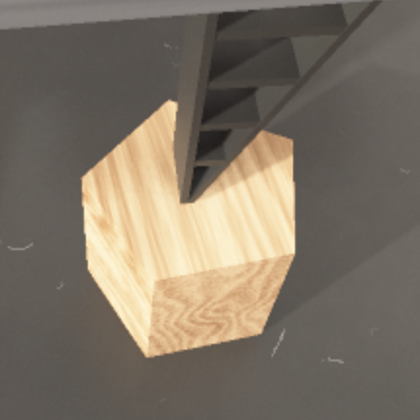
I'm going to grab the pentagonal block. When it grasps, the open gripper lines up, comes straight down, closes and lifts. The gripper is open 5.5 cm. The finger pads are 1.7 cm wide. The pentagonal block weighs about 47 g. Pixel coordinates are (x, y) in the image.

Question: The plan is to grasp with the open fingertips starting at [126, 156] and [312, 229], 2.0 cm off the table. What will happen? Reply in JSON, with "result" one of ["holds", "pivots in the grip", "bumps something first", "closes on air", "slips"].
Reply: {"result": "holds"}
